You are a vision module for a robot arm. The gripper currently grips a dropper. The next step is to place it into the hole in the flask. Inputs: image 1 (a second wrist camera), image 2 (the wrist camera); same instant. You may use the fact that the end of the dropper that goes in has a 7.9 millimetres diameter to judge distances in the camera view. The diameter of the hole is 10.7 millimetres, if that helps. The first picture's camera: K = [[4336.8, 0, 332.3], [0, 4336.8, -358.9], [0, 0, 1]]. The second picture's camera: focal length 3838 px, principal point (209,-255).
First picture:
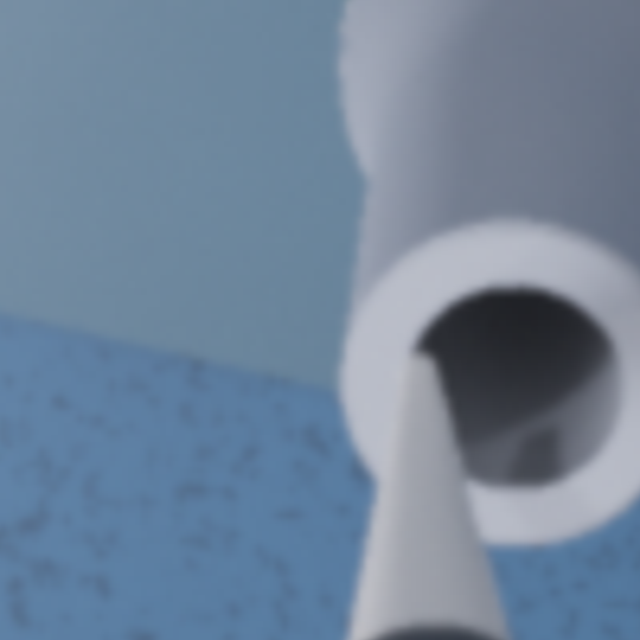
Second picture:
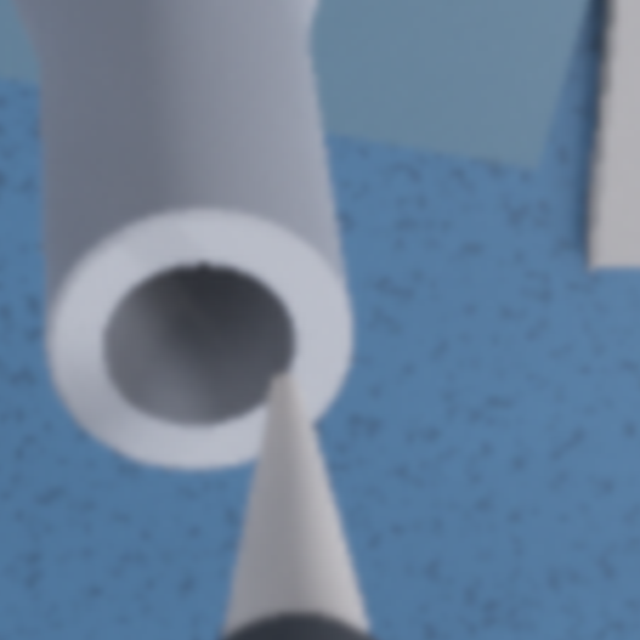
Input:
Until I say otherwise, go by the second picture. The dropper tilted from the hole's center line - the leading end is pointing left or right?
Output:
right
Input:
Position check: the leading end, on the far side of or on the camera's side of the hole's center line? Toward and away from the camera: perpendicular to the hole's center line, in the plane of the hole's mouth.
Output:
far side
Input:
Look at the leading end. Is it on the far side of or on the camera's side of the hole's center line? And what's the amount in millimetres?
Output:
2 mm to the far side
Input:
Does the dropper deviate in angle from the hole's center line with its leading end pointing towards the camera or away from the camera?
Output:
away
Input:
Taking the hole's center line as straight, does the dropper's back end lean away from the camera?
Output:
no
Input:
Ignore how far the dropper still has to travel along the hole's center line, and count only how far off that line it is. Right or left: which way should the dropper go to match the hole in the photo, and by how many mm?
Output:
Left, 4 mm
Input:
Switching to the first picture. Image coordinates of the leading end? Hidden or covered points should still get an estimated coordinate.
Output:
(418,369)
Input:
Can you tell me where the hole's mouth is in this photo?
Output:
(514,387)
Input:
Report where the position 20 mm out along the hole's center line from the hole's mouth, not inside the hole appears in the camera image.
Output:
(509,560)
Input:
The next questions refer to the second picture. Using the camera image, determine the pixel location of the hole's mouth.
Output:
(199,345)
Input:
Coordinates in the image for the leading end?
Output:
(285,387)
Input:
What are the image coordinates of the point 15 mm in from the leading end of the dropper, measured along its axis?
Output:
(291,528)
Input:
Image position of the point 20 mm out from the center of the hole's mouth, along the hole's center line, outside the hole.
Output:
(219,571)
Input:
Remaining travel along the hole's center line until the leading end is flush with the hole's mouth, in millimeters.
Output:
2 mm
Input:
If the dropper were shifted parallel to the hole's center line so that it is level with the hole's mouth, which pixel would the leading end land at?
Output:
(283,367)
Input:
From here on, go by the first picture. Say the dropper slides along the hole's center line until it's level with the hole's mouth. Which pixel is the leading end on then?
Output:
(419,355)
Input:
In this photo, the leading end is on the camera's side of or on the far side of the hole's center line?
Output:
camera's side
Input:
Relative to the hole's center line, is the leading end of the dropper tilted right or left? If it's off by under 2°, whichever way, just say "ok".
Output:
left
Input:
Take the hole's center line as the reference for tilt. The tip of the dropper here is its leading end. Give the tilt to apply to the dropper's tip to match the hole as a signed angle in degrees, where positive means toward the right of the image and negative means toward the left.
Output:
+3°
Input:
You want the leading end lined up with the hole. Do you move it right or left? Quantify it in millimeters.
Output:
5 mm right
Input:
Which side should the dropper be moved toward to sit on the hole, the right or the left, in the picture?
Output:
right
